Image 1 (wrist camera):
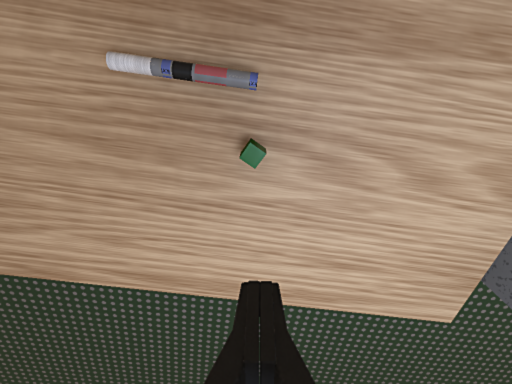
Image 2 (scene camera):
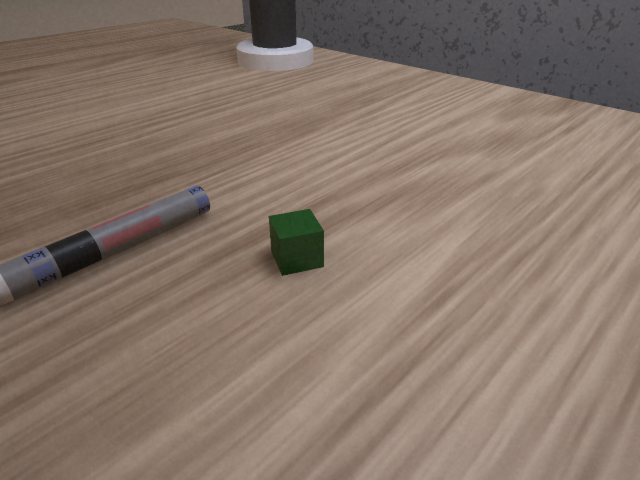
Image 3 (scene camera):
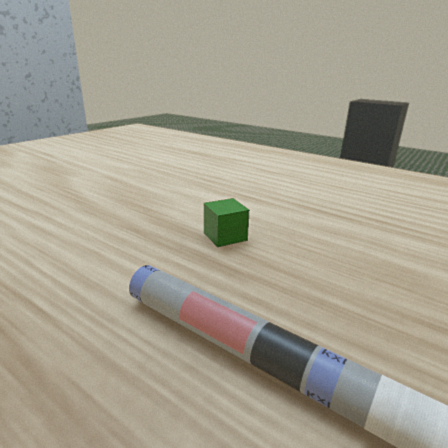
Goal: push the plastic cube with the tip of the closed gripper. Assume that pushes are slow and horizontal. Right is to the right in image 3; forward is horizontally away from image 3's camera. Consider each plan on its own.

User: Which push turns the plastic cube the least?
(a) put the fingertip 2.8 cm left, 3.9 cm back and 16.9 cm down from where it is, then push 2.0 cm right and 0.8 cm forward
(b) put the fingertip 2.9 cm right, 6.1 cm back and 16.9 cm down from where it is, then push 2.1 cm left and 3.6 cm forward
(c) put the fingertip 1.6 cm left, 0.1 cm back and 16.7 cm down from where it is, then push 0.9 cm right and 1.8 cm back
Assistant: (c)

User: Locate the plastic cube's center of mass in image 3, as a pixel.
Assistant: [225, 221]
